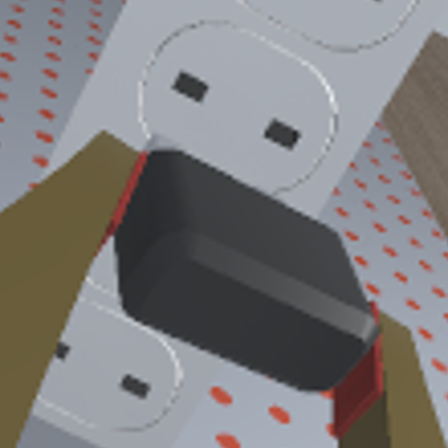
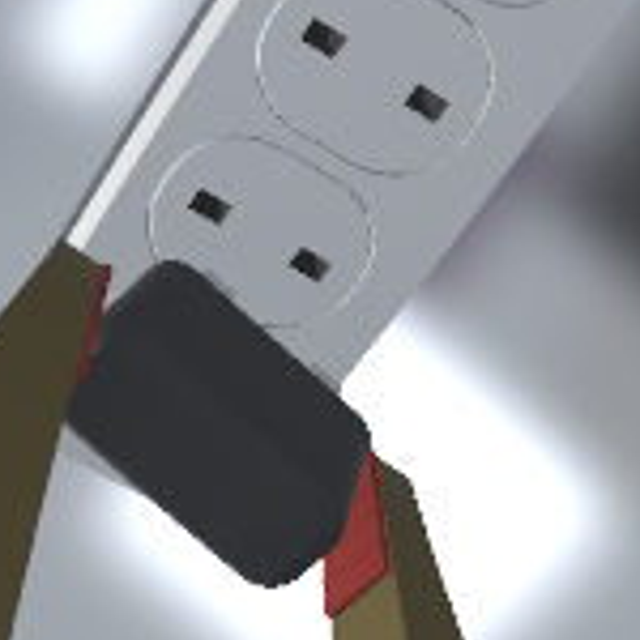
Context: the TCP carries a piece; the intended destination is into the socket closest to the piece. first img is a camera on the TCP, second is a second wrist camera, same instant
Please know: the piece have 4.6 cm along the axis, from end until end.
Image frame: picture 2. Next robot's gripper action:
Swing the piece's tail end 13° right and 9° away from the camera, pivoting on its tip. Twist it 7° counterclockwise, as seen from its tail end. Move the piece 1.1 mm left and 0.6 mm toward the camera. Then slide it straight in.
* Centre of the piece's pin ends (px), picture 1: (214, 172)
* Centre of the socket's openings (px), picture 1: (236, 110)
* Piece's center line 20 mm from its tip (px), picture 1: (231, 233)
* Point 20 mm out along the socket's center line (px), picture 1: (228, 144)
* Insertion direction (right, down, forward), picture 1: [0.07, -0.45, 0.89]
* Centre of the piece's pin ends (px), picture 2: (268, 335)
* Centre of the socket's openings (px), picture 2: (260, 236)
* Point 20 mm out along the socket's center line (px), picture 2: (261, 286)
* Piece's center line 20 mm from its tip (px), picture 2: (237, 385)
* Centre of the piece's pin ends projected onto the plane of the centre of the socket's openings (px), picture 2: (266, 239)
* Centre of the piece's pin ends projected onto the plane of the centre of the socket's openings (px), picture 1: (231, 108)
